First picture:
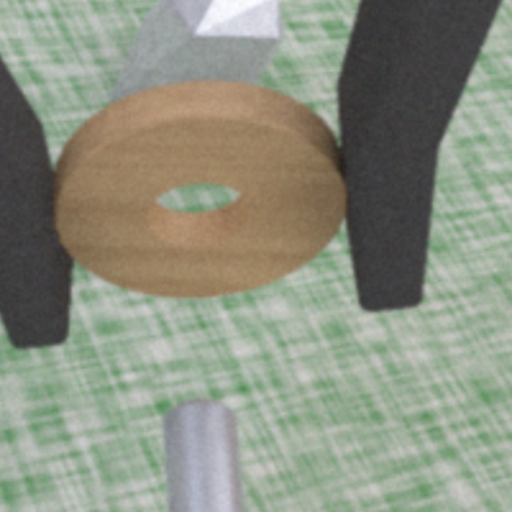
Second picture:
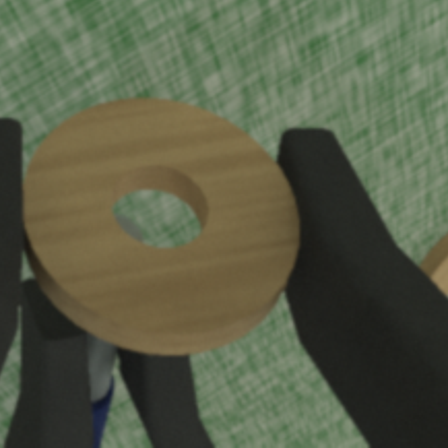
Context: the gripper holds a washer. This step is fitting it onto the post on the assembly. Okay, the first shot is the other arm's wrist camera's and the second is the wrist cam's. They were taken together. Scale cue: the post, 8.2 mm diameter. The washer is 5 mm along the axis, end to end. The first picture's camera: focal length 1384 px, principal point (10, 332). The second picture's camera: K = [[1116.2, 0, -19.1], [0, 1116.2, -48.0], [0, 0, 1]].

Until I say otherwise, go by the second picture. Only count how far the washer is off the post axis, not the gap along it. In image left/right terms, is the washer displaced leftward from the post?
No

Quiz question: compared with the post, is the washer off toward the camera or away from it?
Toward it

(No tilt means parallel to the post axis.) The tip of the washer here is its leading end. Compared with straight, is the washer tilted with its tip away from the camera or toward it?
It's tilted with its tip toward the camera.

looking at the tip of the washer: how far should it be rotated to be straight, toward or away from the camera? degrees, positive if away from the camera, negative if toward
+4°

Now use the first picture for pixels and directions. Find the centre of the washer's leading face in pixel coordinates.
(199, 216)

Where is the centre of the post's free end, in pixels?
(198, 410)

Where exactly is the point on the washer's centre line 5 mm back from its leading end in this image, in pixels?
(196, 181)

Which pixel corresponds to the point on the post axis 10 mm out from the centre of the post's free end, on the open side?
(193, 332)

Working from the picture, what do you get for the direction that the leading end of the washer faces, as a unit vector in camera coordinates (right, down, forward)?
[-0.02, 0.83, -0.55]

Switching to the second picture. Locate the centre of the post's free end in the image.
(115, 235)

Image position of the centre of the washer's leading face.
(154, 229)

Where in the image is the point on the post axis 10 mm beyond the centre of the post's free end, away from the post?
(122, 198)

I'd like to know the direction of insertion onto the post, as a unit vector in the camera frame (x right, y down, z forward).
[-0.01, 0.68, 0.73]

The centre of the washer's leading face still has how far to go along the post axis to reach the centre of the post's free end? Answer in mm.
19.2 mm

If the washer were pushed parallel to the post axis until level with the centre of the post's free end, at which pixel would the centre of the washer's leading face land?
(136, 300)

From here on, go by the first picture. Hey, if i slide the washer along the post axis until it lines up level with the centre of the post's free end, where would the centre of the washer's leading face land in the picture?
(211, 368)

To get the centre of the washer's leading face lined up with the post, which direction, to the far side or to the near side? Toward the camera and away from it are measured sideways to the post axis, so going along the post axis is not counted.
far side

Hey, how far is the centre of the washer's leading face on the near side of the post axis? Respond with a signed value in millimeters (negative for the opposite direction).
9.8
